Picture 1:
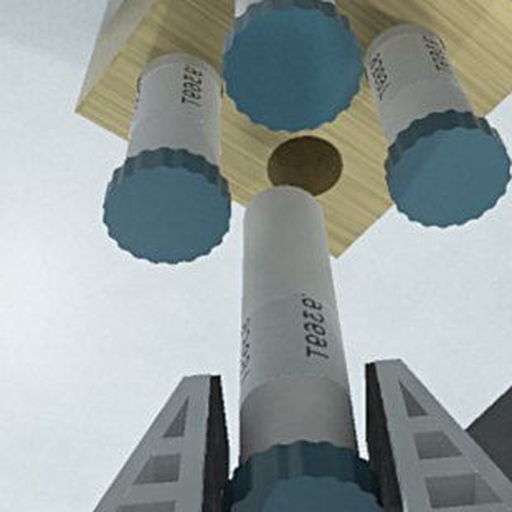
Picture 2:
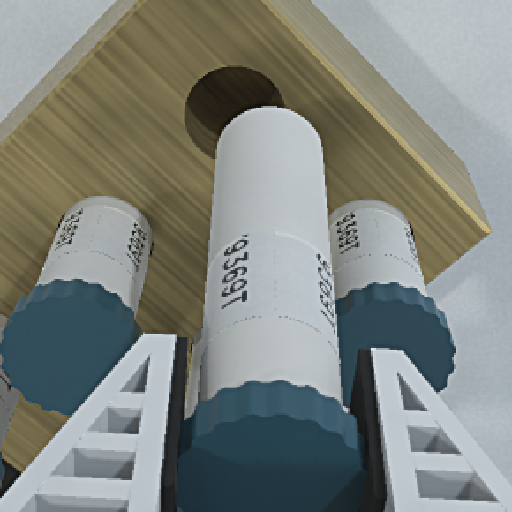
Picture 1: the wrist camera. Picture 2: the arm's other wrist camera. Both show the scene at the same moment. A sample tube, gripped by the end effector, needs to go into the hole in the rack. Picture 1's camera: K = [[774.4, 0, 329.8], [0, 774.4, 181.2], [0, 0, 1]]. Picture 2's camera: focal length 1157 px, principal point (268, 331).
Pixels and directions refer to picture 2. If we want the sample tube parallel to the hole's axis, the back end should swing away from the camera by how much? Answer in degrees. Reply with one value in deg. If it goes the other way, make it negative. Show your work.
If it were straight, the sample tube would be seen about 20° from end-on
It's seen about 28° from end-on
Its back end leans 28 - 20 = 8° away from the camera, so its tip points towards the camera
=> -8
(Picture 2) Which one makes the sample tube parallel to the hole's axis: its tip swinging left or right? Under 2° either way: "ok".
ok
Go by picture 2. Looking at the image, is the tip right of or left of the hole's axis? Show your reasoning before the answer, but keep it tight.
Tip at (269, 152), hole at (235, 116)
Gap along the axis ≈ 16.2 mm
Pushed straight in, it lands at (269, 117)
Its miss has a component of 34.6 px right
Scale that way ≈ 6.17 px/mm
Offset = 34.6 / 6.17 = 5.6 mm
=> right
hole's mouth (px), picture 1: (305, 167)
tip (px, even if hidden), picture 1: (283, 218)
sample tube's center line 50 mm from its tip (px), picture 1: (295, 402)
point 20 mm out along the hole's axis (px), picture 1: (313, 227)
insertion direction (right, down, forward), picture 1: [-0.10, -0.59, 0.80]
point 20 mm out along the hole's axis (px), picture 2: (231, 159)
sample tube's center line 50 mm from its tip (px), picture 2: (269, 358)
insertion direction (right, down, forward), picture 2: [0.00, -0.49, 0.87]
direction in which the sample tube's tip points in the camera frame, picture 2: [0.00, -0.60, 0.80]
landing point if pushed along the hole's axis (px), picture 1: (279, 170)
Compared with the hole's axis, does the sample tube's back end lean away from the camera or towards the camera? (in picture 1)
towards
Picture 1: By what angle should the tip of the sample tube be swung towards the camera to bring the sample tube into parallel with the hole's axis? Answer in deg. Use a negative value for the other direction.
8
